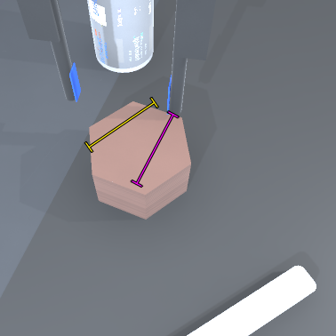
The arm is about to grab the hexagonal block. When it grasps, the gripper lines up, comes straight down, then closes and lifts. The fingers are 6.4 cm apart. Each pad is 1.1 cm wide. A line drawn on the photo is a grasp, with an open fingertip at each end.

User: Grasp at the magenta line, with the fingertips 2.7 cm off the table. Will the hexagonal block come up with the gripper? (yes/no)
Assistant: no
